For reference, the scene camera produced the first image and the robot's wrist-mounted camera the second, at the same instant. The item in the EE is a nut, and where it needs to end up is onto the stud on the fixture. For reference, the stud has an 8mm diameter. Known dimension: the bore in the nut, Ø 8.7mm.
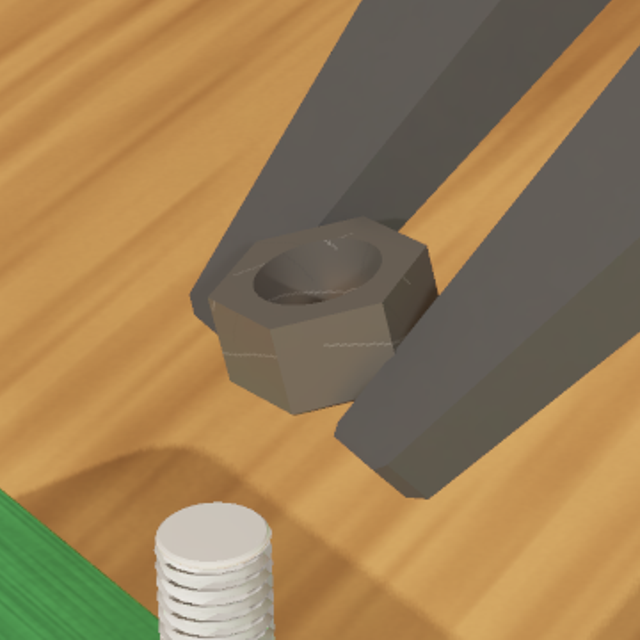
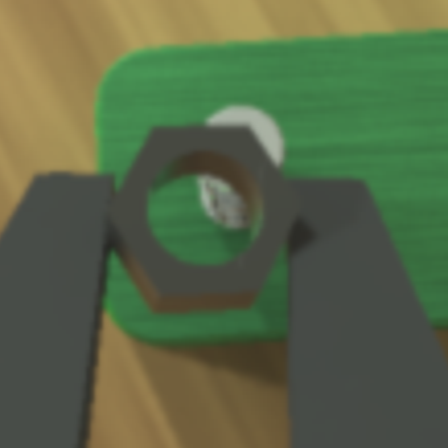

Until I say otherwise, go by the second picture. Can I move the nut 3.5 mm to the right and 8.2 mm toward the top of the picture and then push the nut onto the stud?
No. Swing the nut's back end 7 degrees to the left and 9 degrees toward the bottom of the picture, pivoting on its bottom. Then make that move, and slide it straight on.
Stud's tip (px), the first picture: [212, 531]
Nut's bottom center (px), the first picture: [339, 358]
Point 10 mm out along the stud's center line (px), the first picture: [207, 406]
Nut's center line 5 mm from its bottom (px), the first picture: [323, 294]
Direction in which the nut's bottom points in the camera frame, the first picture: [0.16, 0.88, 0.45]
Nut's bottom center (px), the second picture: [196, 229]
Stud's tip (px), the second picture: [240, 149]
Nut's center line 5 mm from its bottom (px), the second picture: [203, 213]
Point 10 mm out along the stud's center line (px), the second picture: [241, 131]
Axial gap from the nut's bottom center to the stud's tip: 12.7 mm
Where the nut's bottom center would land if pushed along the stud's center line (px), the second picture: [199, 244]
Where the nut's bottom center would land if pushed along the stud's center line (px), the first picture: [343, 517]

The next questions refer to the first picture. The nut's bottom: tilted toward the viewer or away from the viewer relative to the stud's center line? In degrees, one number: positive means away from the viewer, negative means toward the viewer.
-2

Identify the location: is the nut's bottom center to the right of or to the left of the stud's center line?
Right

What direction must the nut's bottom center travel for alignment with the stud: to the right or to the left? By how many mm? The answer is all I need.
Left, 8.9 mm
